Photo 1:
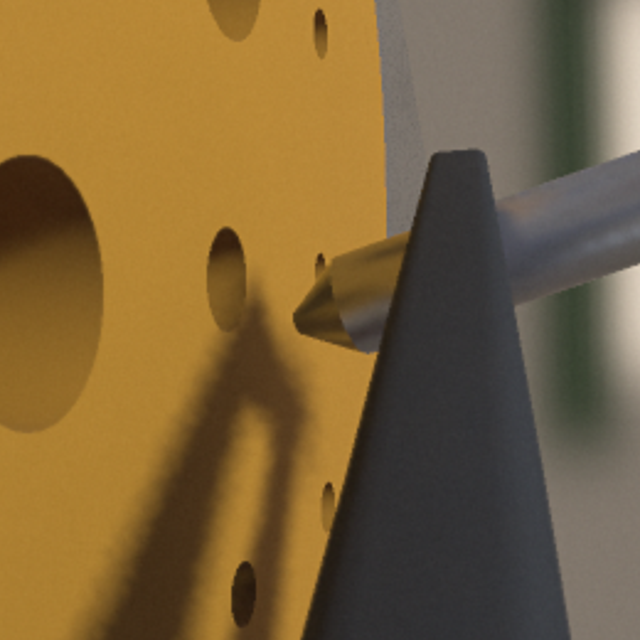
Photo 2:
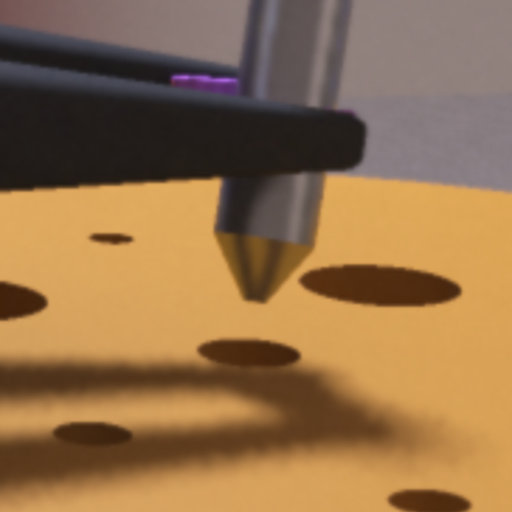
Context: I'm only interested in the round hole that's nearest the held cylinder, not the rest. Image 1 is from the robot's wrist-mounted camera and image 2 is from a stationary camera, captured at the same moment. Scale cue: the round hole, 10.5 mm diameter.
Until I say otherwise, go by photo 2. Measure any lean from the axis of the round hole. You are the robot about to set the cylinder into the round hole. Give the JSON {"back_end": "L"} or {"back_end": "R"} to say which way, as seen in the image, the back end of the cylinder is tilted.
{"back_end": "R"}
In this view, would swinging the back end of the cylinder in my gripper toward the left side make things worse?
No
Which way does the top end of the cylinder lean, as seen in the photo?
Right
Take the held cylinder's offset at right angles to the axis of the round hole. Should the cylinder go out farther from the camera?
Yes
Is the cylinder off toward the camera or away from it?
toward
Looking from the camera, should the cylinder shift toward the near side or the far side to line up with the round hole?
Far side
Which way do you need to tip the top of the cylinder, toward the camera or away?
toward
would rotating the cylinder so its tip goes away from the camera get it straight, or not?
yes
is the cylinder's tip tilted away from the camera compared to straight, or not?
no
